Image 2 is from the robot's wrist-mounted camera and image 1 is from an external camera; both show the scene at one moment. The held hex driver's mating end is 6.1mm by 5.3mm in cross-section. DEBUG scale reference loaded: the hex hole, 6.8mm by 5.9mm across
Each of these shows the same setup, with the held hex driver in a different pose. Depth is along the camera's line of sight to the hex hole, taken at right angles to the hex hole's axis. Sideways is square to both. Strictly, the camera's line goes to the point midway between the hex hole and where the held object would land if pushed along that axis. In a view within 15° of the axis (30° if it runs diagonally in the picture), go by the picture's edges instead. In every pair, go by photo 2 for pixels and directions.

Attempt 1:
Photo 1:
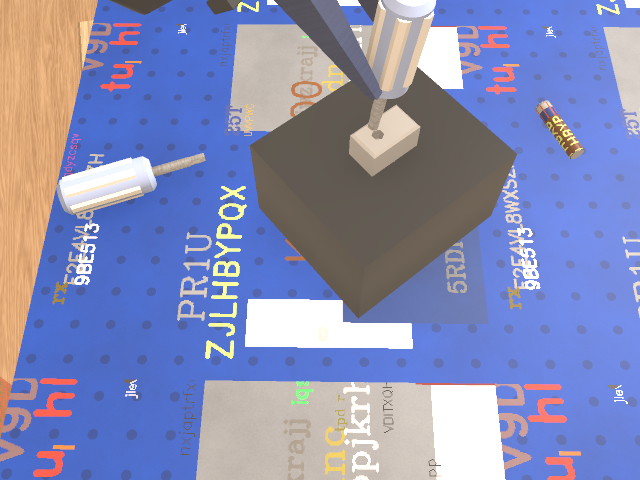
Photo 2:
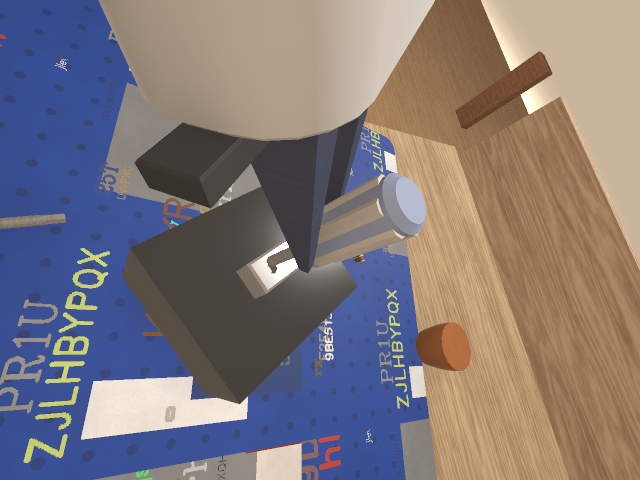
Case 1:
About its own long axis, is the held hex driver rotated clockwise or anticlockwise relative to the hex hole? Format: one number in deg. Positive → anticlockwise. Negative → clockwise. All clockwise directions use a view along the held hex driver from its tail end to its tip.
2

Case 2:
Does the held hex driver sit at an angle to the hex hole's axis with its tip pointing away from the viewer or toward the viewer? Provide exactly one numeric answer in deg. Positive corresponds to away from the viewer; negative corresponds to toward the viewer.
-4

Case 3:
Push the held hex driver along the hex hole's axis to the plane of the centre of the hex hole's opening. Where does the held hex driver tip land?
[267, 263]

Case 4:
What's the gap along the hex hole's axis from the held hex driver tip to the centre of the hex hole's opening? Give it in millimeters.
3.7 mm

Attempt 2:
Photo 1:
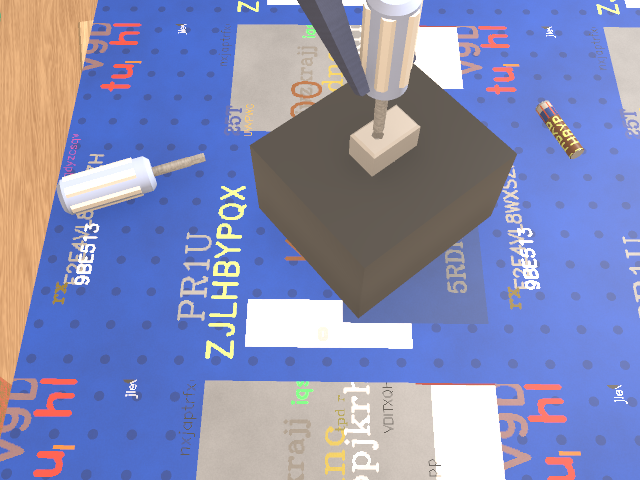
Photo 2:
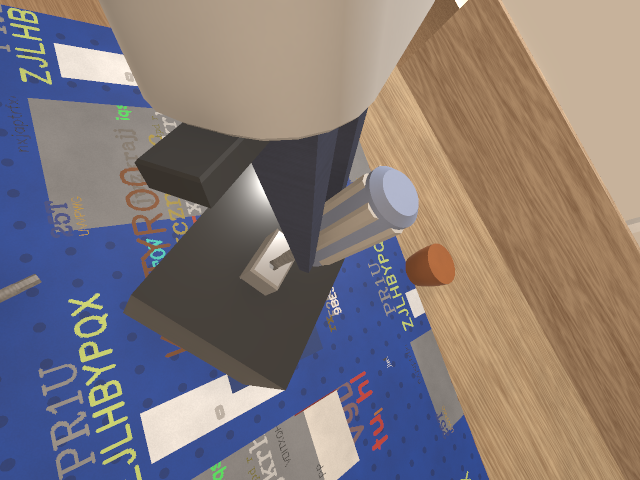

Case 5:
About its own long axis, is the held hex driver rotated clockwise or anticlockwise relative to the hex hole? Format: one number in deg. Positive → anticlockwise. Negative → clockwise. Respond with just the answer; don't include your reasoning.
0

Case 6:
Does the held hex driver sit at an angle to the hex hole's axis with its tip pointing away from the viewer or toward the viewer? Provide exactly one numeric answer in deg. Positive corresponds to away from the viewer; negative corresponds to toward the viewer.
0

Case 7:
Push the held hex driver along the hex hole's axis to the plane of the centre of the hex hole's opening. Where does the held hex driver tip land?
[274, 264]

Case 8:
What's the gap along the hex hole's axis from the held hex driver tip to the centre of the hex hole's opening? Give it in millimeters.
4.7 mm

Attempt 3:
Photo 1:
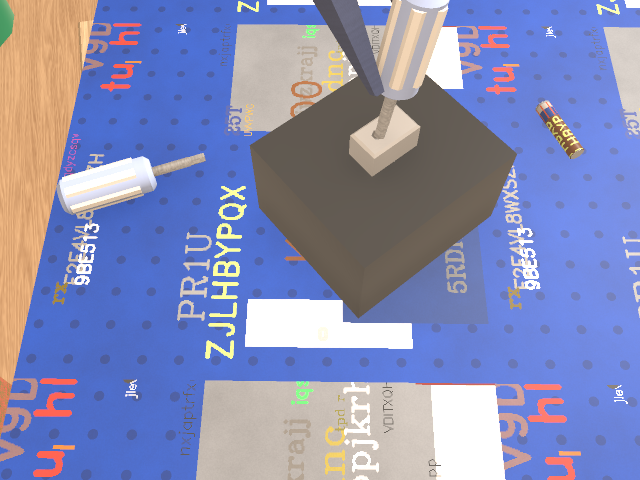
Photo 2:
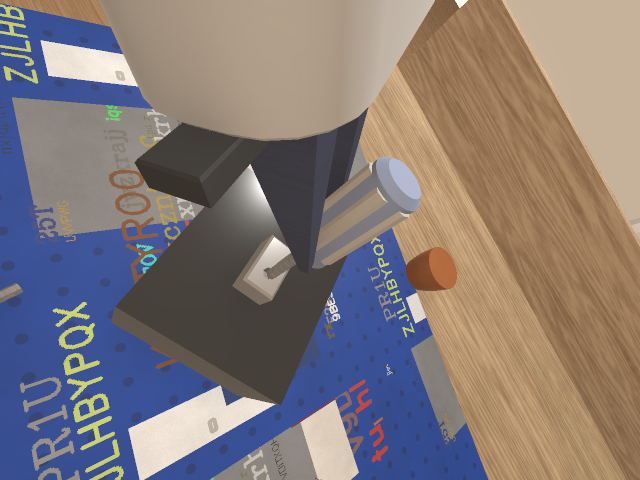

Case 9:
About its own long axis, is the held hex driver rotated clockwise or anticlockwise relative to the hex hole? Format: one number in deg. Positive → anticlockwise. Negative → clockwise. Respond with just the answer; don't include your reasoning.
0

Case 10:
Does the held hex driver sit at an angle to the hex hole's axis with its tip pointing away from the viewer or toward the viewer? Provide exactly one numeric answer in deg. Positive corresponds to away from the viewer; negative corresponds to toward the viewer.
-9

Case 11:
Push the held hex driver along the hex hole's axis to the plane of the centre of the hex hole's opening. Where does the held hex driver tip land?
[270, 274]

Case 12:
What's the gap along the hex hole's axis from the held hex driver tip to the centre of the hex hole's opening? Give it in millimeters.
0.6 mm

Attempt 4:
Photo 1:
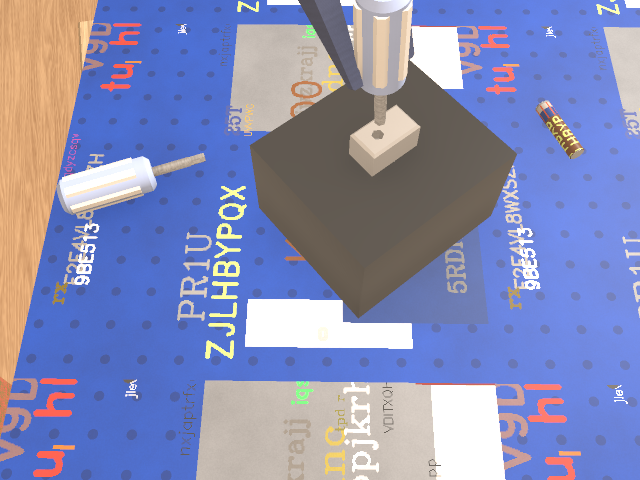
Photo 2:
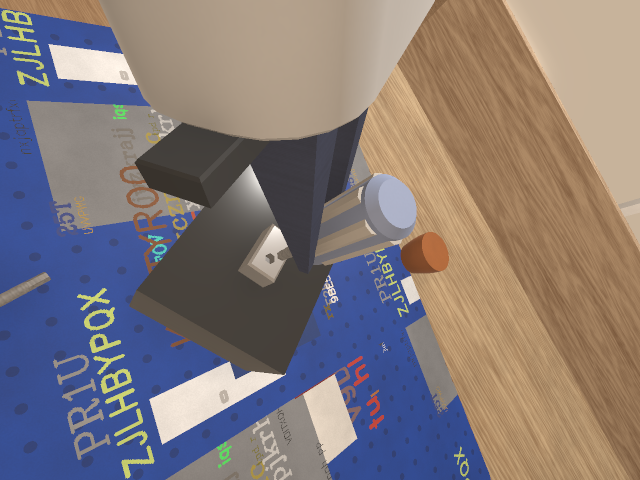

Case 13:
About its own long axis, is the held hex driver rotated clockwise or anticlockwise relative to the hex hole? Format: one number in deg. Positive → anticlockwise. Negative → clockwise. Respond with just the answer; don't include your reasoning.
7

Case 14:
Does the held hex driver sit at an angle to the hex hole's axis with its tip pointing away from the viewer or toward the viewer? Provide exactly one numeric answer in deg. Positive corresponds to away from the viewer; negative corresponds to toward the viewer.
4

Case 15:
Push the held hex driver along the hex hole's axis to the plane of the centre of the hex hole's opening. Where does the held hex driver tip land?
[271, 261]

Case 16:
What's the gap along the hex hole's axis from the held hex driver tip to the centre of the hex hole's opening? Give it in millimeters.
13.6 mm

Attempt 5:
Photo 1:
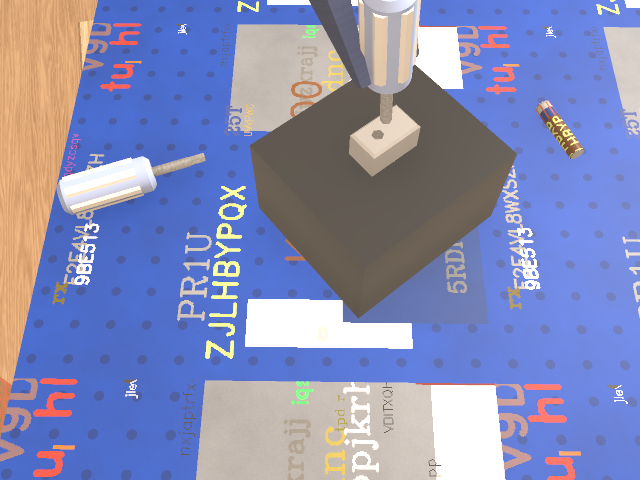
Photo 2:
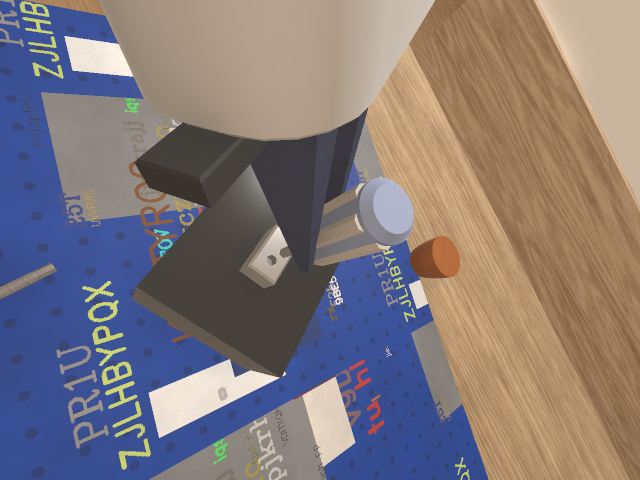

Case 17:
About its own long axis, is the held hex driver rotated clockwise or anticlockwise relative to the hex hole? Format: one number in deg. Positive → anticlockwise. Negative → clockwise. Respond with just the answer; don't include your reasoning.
-9

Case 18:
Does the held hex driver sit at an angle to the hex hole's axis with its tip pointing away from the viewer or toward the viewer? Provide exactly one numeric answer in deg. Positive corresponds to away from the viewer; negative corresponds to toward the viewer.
4

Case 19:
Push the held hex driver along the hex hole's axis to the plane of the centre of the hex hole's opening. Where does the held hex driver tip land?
[276, 257]

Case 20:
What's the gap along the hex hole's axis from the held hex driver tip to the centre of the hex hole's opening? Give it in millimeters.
10.9 mm
